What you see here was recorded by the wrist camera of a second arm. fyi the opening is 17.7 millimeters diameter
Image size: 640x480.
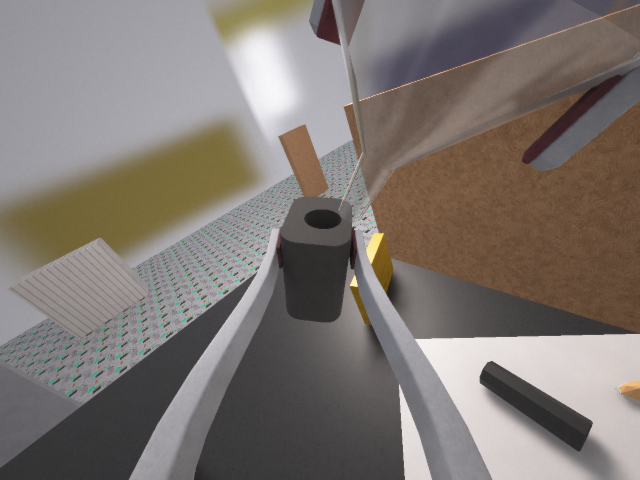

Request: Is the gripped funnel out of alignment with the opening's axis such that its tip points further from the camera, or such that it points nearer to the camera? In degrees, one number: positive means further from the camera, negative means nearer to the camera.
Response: 12

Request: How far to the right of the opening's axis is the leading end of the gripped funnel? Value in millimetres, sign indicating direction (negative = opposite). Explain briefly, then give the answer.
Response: Tip at (349,213), opening at (322,218)
Gap along the axis ≈ 12.2 mm
Pushed straight in, it lands at (346,238)
Its miss has a component of 25.4 px to the right
Scale that way ≈ 2.23 px/mm
Offset = 25.4 / 2.23 = 11.4 mm
Answer: 11.4

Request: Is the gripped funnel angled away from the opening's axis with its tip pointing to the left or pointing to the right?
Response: Left

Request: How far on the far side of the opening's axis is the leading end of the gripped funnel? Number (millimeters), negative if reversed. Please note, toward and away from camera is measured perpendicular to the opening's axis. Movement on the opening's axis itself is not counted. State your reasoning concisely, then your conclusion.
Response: Tip at (349,213), opening at (322,218)
Gap along the axis ≈ 12.2 mm
Pushed straight in, it lands at (346,238)
Its miss has a component of 17.7 px nearer to the camera
Scale that way ≈ 1.25 px/mm
Offset = 17.7 / 1.25 = 14.2 mm
Answer: -14.2

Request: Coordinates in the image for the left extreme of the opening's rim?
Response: (304,217)

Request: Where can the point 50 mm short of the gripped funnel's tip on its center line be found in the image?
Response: (429,66)

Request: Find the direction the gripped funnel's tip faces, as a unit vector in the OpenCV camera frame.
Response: [-0.28, 0.61, 0.74]

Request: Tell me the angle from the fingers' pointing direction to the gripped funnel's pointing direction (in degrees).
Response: 6°

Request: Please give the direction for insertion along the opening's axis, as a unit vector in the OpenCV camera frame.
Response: [-0.04, 0.81, 0.59]

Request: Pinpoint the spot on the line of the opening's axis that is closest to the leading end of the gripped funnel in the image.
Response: (323,195)

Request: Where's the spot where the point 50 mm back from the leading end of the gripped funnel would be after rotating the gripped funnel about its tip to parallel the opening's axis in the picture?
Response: (370,50)

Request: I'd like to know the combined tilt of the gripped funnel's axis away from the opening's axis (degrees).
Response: 20°
